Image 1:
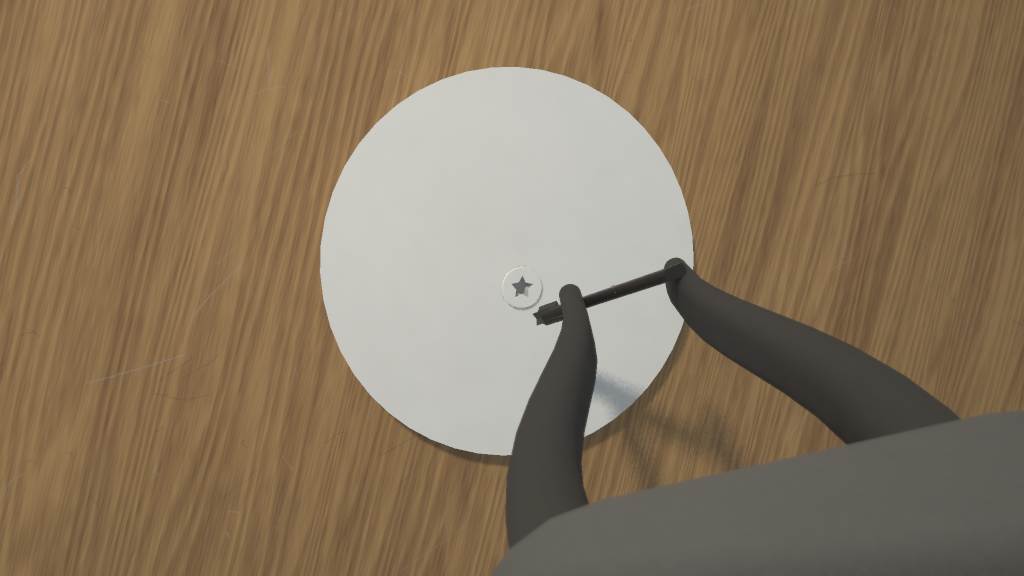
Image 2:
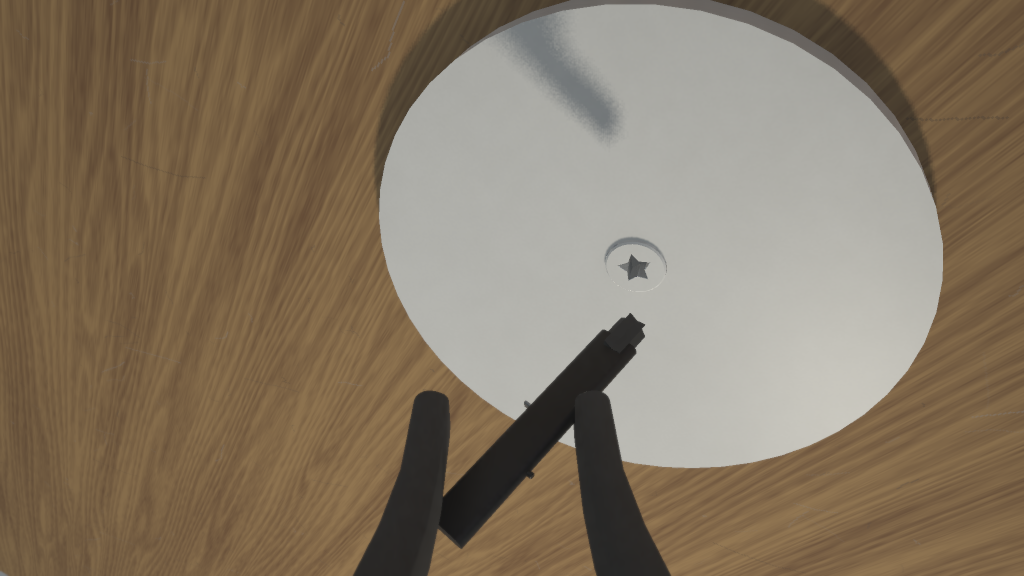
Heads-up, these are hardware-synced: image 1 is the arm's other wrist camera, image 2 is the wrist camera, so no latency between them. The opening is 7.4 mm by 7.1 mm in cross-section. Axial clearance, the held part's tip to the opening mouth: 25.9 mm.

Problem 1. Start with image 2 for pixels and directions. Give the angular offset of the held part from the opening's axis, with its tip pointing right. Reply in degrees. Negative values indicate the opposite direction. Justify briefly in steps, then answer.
Tip at (634, 324)
50 mm back along its center line: (452, 522)
If it were straight, that would be at (568, 557)
The difference has a component of 127.2 px left
At about 6.81 px/mm, that's 127.2 / 6.81 = 18.7 mm
Its rear end leans asin(18.7 / 50) = 22° that way, so its tip points right
Answer: 22

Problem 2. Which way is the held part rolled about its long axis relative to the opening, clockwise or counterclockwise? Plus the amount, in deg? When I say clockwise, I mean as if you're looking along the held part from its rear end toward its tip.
0°

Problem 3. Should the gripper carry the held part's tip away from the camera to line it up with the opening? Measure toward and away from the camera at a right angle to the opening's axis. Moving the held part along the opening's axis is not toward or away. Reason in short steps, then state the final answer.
Image 2: tip at (634, 324), opening at (634, 268)
Image 1: tip at (540, 317), opening at (522, 287)
Let g be the gap along the axis, d the offset away from image 2's camera, and s the offset to the right in image 2
s ≈ 3.3 mm
In image 2 it looks 10.3 mm out along the axis: 0.6 g + 0.8 d - 0.01 s = 10.3
In image 1 it looks 7.1 mm across the axis (down is positive): -0.92 d + 0.38 s = 7.1
Solving: g = 25.7 mm, d = -6.4 mm
Answer: yes

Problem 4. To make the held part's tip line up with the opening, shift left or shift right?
left

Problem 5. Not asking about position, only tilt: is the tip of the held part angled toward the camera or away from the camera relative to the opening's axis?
toward

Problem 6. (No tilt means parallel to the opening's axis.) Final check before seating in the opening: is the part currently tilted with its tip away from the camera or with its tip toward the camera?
It is tilted with its tip 15° toward the camera.
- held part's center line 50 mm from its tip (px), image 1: (669, 274)
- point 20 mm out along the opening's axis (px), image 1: (541, 292)
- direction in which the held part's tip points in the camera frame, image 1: [-0.56, 0.23, 0.79]
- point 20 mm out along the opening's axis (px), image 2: (617, 323)
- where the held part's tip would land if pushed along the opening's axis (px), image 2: (655, 250)
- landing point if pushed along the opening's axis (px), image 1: (515, 308)

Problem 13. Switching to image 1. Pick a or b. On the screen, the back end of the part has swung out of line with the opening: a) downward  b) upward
b

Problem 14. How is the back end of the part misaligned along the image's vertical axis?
Tilted up
